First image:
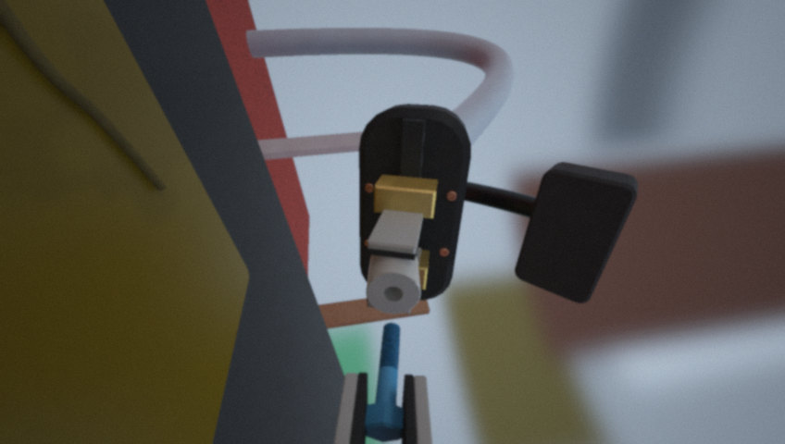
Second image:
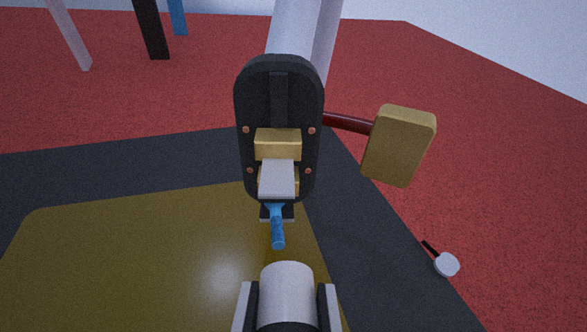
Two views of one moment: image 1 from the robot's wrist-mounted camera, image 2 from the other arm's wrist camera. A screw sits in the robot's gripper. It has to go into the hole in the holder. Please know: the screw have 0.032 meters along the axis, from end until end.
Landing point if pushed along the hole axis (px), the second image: [277, 274]
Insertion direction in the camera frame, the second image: [0.02, 0.60, -0.80]
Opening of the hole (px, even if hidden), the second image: [286, 274]
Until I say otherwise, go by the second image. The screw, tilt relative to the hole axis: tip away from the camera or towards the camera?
Towards
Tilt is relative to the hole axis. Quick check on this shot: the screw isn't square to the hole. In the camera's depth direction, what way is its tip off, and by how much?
Toward the camera, 2.8°
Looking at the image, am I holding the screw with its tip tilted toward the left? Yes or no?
No
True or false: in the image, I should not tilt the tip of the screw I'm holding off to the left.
False
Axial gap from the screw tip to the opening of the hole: 13 mm
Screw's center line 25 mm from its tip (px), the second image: [274, 206]
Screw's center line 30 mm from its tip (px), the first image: [383, 426]
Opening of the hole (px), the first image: [393, 294]
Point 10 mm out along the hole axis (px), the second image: [286, 251]
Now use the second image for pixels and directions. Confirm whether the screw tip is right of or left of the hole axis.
Left
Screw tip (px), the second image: [278, 246]
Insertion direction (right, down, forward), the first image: [0.02, -0.47, 0.88]
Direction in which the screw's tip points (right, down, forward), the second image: [0.12, 0.56, -0.82]
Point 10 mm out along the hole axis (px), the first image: [392, 314]
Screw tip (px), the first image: [391, 327]
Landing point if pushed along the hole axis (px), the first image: [392, 301]
